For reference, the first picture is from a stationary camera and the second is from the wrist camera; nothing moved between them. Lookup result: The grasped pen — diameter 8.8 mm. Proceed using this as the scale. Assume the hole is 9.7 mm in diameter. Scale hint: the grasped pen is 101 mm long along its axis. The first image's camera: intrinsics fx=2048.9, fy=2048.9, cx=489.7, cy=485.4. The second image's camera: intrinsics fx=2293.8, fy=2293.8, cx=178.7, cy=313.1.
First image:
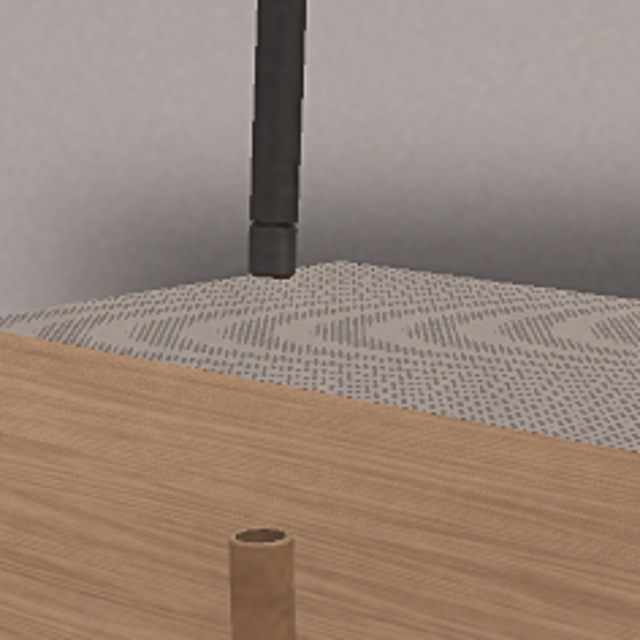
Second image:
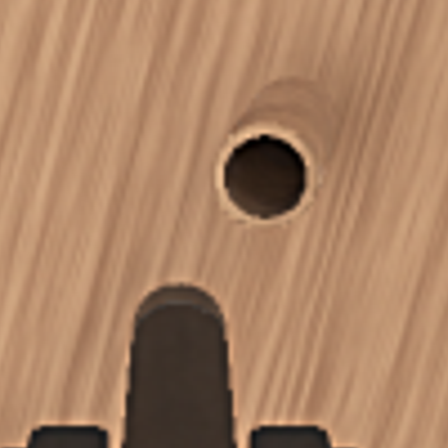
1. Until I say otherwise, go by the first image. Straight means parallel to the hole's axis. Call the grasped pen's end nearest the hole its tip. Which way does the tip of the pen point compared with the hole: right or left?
Left
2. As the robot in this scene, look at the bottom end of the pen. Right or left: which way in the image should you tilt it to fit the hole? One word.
right
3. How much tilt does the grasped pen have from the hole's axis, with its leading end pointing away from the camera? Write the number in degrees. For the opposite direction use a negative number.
-5
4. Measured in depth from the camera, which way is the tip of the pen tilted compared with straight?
Toward the camera
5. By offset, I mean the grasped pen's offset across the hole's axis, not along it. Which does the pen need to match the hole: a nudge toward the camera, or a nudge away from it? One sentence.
It needs a nudge away from the camera.
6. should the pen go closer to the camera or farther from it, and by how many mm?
farther from the camera, 7 mm
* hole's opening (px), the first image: (260, 536)
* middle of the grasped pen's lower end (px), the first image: (271, 277)
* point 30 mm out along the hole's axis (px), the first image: (256, 382)
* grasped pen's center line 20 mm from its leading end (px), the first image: (275, 166)
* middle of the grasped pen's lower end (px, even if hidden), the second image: (179, 326)
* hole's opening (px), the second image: (265, 177)
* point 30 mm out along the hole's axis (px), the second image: (243, 220)
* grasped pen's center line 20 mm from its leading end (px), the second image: (179, 379)
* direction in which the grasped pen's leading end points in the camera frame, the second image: [0.00, -0.22, 0.98]
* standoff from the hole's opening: 51 mm
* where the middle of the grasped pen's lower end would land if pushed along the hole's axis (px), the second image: (228, 233)
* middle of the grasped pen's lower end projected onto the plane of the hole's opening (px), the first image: (279, 545)
